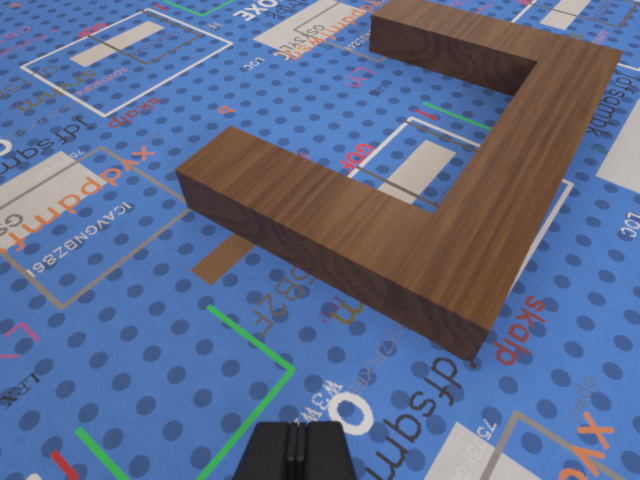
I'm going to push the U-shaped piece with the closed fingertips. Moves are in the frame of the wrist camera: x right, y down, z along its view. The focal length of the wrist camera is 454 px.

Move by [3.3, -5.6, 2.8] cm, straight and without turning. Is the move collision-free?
No.
